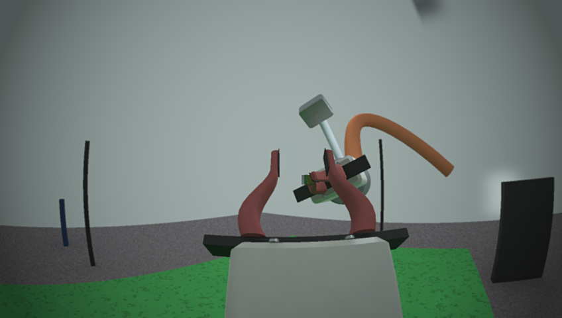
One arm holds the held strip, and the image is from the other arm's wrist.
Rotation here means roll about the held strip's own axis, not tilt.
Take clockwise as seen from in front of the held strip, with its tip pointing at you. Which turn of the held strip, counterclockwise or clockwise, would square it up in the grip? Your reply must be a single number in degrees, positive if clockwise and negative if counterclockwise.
-24
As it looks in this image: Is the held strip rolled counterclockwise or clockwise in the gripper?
clockwise
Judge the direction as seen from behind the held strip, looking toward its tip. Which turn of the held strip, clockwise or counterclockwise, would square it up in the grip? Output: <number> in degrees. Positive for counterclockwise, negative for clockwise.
-24
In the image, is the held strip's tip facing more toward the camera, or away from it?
toward
